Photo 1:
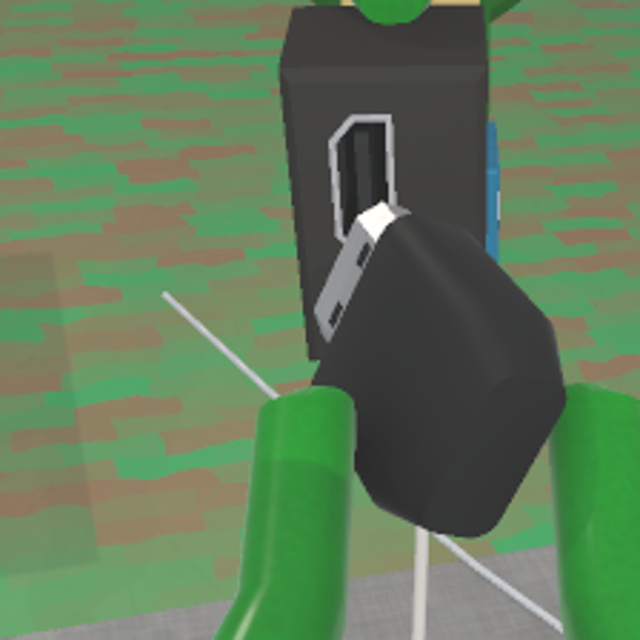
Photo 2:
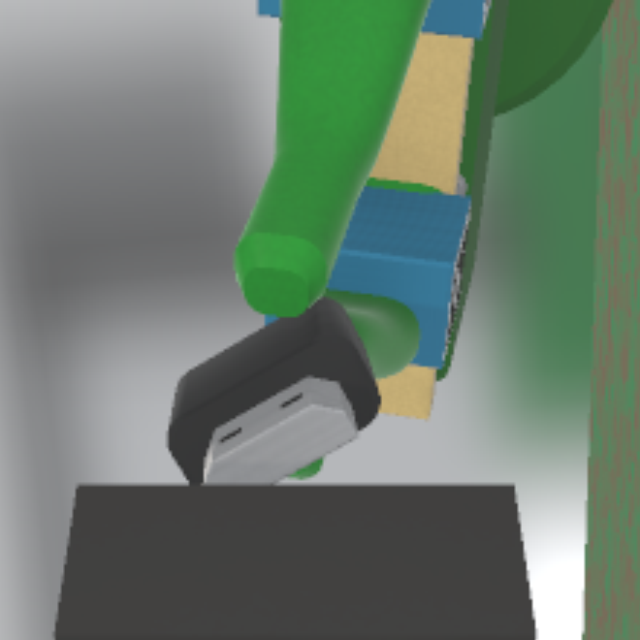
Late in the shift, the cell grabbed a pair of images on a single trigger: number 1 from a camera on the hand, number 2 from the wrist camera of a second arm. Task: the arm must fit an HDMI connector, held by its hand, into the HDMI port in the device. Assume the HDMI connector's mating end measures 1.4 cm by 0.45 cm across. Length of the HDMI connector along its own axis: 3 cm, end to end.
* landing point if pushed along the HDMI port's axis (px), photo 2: (273, 537)

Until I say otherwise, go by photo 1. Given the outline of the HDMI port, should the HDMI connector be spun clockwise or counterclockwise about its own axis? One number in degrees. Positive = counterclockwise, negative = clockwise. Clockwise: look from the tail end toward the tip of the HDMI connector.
29.2

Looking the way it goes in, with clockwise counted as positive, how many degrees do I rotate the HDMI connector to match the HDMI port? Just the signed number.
-29.2
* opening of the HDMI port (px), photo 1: (363, 189)
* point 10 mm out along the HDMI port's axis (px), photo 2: (241, 457)
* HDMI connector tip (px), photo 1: (354, 268)
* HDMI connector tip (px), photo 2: (274, 455)
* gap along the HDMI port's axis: 9.7 mm

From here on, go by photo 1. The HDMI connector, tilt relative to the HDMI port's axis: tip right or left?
left

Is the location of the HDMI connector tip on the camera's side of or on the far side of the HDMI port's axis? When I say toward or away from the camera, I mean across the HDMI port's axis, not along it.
far side

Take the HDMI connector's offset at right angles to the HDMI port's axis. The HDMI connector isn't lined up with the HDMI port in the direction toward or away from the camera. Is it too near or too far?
Too far

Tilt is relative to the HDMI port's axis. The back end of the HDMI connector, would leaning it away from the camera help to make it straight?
Yes

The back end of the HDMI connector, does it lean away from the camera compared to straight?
No
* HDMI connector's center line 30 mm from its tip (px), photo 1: (491, 456)
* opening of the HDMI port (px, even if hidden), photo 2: (237, 541)
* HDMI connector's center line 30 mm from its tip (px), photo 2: (270, 362)
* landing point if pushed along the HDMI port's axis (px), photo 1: (359, 215)
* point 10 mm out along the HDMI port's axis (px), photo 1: (358, 243)
